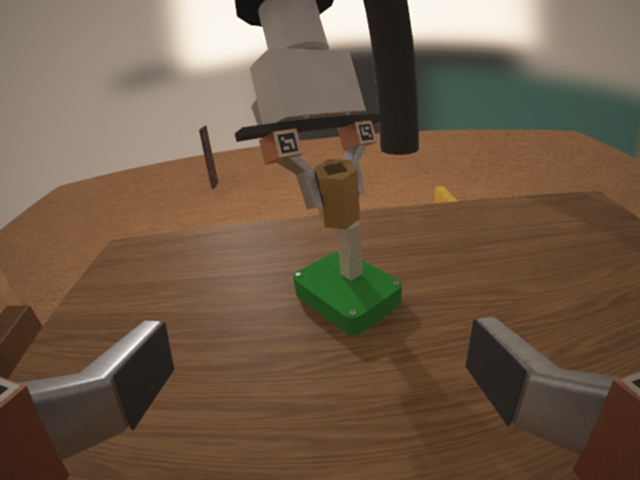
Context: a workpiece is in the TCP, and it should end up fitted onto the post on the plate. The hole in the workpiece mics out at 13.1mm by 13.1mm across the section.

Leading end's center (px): (339, 217)
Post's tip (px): (348, 221)
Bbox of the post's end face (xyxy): [338, 217, 358, 226]
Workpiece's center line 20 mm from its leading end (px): (337, 194)
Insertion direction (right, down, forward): [0.10, 0.86, 0.50]
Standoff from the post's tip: 4.1 mm
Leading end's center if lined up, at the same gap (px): (348, 216)
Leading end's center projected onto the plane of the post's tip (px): (339, 222)

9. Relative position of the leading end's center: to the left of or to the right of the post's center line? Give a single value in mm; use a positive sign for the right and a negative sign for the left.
-6.1

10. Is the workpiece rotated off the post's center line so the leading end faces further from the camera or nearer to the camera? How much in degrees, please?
11.0 degrees further

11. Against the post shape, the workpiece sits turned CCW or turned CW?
CW

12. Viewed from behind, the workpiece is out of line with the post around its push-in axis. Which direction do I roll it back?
Counterclockwise
